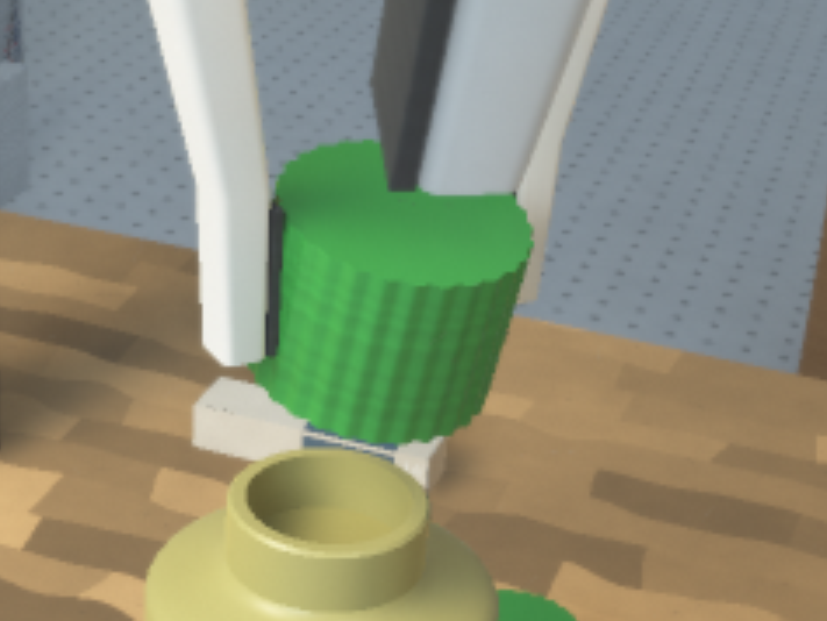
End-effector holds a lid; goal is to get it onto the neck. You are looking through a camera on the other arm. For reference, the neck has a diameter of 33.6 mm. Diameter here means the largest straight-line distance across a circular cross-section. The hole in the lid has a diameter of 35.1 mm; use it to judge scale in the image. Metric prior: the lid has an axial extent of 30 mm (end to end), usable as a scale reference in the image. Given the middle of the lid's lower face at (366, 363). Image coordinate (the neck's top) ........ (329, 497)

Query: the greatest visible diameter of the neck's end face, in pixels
196 px
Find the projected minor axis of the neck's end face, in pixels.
104 px
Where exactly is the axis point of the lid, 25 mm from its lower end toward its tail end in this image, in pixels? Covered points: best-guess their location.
(399, 234)
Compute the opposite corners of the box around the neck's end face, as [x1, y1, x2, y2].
[231, 447, 427, 552]
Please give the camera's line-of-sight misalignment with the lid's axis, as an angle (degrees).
54 degrees
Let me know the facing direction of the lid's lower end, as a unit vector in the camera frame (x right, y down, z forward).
[-0.12, 0.80, 0.59]
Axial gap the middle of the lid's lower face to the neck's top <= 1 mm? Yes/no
no
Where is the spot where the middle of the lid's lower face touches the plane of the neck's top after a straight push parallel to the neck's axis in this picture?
(357, 483)
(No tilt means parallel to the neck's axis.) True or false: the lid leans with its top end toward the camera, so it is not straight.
True
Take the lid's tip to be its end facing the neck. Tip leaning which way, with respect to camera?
Away from the camera.
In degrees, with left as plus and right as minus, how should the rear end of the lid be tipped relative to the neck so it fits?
+8°
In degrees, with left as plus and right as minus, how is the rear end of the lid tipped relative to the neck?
-8°
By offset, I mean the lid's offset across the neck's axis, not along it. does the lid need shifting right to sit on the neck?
no
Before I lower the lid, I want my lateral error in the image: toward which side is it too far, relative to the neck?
The right.
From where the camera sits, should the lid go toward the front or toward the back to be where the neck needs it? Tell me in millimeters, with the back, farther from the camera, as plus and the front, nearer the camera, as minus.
-5.3 mm
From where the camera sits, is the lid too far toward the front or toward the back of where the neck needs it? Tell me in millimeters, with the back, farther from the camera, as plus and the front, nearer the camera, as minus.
+5.3 mm
